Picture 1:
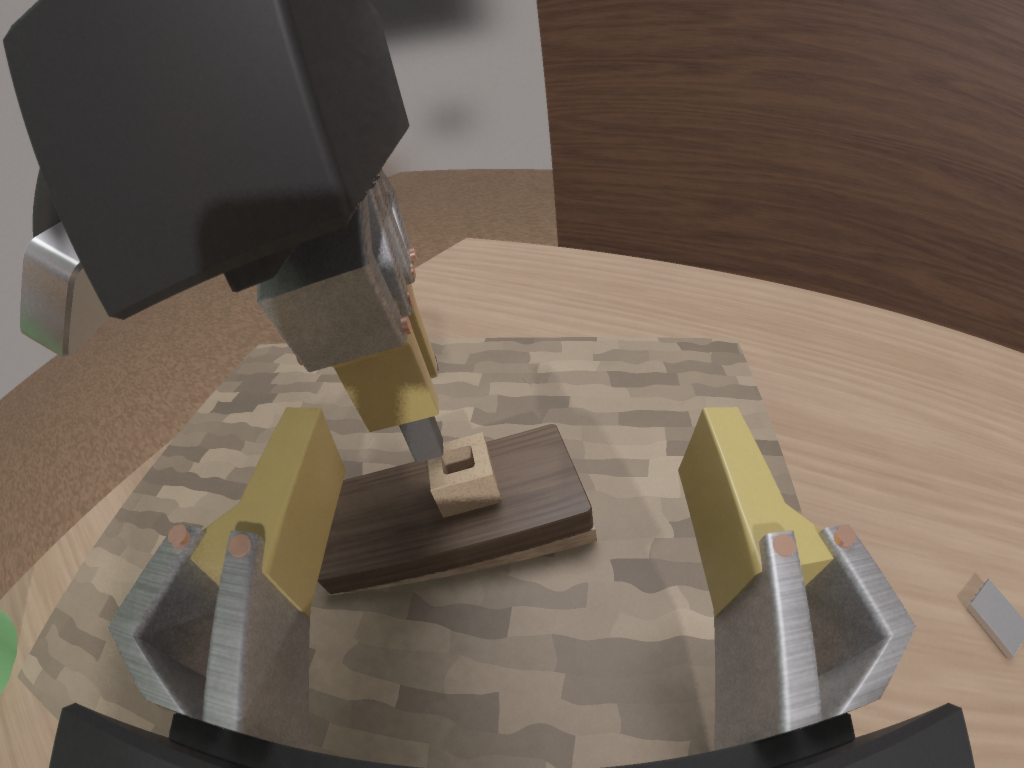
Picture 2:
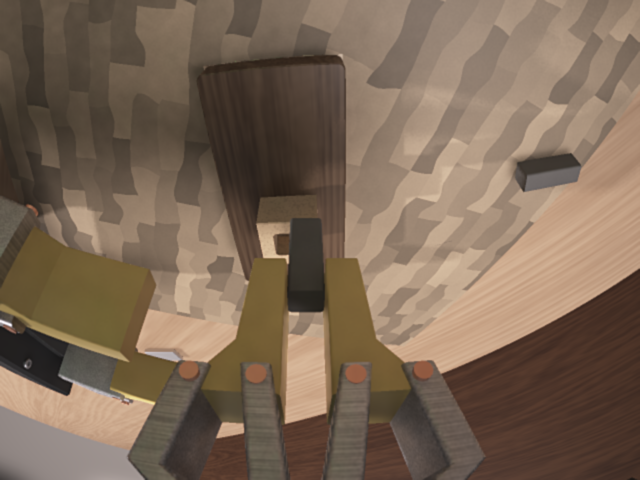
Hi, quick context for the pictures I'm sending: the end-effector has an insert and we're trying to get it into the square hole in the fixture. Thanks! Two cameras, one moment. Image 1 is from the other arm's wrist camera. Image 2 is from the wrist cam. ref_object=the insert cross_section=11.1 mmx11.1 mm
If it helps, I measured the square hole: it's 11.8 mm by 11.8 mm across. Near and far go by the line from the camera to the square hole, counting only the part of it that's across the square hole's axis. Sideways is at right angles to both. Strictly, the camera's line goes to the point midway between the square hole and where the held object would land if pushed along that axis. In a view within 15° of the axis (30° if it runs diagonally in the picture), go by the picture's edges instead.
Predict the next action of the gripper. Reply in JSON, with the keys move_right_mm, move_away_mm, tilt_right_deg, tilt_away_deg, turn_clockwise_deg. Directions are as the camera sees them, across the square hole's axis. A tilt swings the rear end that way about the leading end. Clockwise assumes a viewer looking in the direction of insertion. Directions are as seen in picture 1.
{"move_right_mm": 8.3, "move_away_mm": -8.4, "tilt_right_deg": 0, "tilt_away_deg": 0, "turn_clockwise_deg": -3}
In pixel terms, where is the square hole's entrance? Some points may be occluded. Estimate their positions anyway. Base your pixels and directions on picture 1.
[457, 459]
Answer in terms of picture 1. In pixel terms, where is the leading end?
[428, 448]
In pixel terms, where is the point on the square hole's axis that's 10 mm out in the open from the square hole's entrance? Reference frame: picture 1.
[450, 440]
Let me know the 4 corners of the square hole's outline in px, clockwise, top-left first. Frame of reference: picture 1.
[440, 452], [470, 444], [475, 466], [443, 475]
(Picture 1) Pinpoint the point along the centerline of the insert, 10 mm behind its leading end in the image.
[420, 429]
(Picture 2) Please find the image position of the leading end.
[305, 229]
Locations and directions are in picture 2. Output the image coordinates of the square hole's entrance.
[289, 244]
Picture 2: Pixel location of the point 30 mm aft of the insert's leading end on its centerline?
[306, 296]
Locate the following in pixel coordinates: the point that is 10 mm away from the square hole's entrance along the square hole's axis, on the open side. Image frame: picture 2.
[288, 263]
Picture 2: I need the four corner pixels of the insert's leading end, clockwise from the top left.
[290, 217], [321, 217], [320, 240], [291, 240]
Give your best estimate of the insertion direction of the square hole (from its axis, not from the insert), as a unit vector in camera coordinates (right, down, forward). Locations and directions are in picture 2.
[0.00, -0.69, 0.72]
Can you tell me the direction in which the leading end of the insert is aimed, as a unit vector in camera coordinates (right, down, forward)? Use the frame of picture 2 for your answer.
[0.00, -0.69, 0.72]
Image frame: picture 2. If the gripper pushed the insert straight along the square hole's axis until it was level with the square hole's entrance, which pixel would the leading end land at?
[305, 225]
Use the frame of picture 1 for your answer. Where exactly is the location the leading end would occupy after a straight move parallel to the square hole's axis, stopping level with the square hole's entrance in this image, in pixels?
[430, 453]
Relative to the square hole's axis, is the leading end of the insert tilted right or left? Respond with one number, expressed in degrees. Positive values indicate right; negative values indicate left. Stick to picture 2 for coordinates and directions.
0
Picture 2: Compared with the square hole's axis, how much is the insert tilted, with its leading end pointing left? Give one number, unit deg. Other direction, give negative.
0
